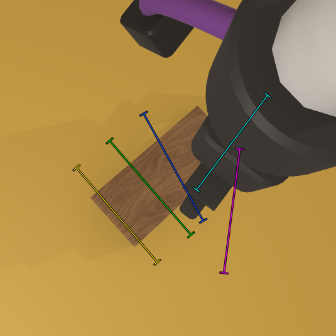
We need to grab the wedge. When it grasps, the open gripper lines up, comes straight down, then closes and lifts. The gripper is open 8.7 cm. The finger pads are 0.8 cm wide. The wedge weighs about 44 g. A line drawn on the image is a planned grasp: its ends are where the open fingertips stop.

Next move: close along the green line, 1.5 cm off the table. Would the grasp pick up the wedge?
Yes.
